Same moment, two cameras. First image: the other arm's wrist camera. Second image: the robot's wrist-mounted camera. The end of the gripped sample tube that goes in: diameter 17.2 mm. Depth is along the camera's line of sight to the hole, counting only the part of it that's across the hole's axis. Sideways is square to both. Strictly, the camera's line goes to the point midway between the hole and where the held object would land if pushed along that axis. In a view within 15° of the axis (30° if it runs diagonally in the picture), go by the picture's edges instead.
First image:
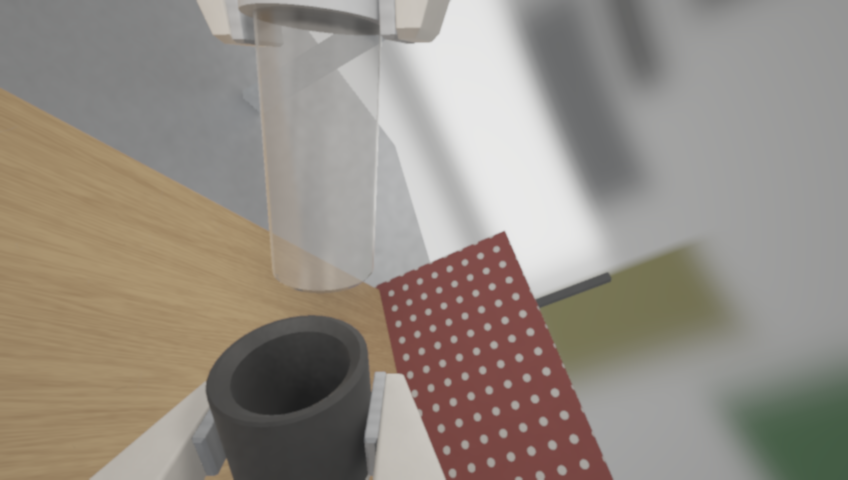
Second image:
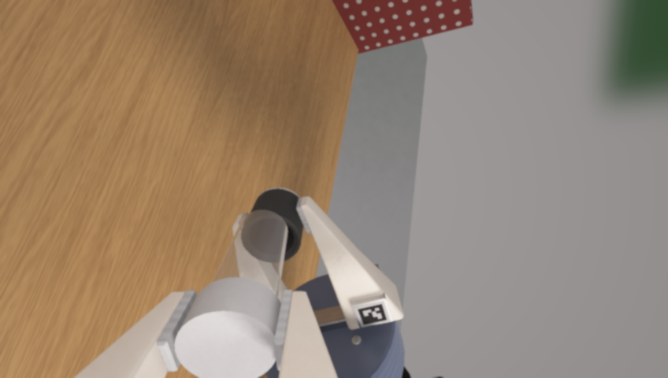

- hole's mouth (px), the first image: [291, 358]
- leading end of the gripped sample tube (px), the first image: [324, 271]
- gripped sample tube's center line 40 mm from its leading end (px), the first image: [320, 12]
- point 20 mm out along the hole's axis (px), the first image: [269, 246]
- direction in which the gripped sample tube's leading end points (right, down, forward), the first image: [-0.08, 0.93, 0.36]
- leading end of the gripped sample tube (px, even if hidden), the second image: [263, 229]
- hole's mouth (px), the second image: [271, 239]
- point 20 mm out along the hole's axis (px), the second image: [260, 274]
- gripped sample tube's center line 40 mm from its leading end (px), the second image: [237, 316]
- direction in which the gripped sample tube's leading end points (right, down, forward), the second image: [-0.07, -0.37, 0.92]
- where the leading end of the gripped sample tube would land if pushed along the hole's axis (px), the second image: [269, 215]
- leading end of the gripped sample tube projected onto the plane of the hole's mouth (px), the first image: [330, 317]
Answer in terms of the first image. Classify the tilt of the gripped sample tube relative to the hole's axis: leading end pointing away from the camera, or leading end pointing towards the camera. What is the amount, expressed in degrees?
towards, 1°
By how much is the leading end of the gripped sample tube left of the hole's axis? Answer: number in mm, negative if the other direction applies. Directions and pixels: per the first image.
-7.5
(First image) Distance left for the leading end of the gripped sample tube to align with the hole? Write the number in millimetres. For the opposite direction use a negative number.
+7.5
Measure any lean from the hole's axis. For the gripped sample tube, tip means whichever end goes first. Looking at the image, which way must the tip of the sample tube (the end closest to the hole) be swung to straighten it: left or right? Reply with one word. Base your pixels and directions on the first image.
right
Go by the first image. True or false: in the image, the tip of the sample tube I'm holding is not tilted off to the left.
False
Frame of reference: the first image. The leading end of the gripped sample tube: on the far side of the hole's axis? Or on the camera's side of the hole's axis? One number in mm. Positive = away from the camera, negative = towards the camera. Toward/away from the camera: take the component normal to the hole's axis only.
+9.0
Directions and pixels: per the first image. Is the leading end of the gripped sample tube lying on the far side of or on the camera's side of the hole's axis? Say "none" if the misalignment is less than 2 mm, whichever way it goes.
far side
